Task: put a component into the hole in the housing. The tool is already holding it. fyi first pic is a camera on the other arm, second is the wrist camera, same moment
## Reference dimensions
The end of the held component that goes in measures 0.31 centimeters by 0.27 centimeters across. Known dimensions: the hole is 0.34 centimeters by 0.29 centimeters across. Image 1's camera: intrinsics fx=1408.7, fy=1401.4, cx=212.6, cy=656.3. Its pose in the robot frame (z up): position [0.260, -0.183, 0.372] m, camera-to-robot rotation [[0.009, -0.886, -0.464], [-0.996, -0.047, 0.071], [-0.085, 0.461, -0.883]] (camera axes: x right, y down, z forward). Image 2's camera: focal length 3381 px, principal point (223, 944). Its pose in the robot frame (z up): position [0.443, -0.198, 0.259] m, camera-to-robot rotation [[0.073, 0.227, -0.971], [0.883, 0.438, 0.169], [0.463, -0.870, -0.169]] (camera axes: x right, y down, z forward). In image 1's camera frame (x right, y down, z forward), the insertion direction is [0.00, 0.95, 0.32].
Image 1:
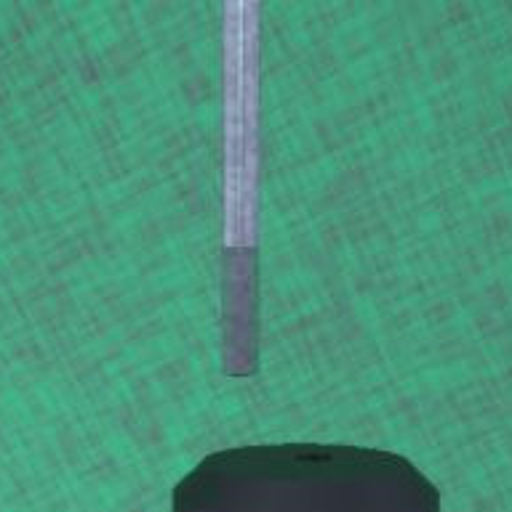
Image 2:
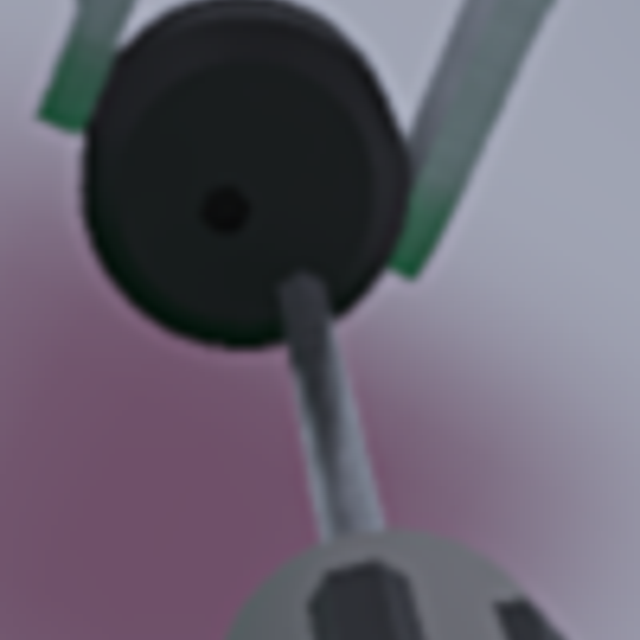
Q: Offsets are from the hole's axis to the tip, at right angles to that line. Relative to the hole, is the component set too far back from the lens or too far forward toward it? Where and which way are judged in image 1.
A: Too far back from the lens, 1.8 mm.
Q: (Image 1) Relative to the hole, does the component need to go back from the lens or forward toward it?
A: Forward toward the lens, 1.8 mm.
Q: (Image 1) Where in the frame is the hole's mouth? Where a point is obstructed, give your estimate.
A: (314, 457)
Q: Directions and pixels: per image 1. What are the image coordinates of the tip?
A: (240, 374)
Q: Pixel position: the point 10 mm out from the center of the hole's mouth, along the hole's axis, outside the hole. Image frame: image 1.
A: (317, 331)
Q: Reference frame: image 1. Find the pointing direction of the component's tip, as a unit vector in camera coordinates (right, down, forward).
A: [0.00, 0.95, 0.32]
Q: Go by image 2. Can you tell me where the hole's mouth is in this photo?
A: (225, 210)
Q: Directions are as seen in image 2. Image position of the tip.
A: (302, 295)
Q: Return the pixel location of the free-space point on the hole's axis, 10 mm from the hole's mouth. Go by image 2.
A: (228, 238)
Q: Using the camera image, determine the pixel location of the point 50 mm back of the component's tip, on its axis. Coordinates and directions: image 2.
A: (344, 494)
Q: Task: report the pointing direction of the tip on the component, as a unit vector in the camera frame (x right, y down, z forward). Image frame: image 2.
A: [-0.02, -0.37, 0.93]
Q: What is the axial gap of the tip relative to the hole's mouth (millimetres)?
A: 6.4 mm
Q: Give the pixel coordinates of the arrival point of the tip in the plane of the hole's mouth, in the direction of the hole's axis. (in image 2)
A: (298, 276)
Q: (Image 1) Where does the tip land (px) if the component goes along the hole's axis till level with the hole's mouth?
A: (239, 453)
